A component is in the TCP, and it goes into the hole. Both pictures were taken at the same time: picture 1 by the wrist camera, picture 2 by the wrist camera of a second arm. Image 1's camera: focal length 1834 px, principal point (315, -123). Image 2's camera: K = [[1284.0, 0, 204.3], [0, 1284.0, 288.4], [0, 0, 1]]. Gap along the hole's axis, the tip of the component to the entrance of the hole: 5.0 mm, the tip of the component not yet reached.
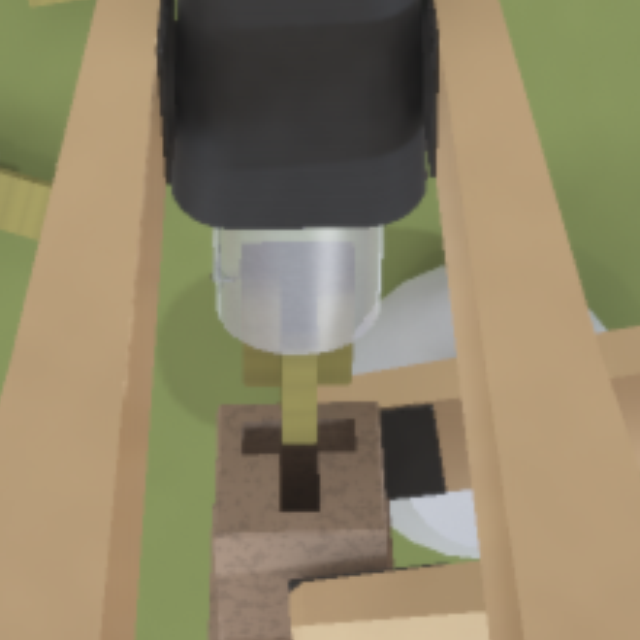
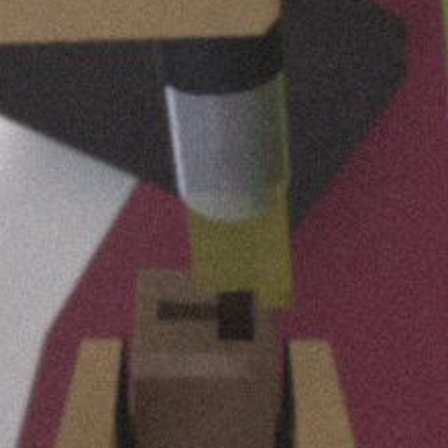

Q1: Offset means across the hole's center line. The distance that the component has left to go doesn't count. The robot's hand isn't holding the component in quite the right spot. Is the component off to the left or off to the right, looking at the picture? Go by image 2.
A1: It's off to the right.
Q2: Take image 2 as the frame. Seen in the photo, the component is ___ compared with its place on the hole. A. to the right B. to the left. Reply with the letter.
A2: A
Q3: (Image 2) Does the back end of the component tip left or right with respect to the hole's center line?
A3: Left
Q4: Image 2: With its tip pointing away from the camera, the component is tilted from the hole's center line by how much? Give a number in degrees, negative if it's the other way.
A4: +1
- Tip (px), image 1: (298, 399)
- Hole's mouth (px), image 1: (299, 464)
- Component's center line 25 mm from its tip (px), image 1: (298, 253)
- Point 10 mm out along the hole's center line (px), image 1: (297, 403)
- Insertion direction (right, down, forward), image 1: [0.01, 0.85, 0.52]
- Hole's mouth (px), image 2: (205, 310)
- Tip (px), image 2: (243, 281)
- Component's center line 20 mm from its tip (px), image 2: (231, 157)
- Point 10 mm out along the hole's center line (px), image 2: (205, 251)
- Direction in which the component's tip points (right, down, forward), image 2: [0.09, 0.77, 0.63]
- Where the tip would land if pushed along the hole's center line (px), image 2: (242, 310)
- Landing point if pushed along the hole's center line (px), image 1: (298, 429)
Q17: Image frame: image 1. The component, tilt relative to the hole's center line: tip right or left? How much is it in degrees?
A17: 1° left
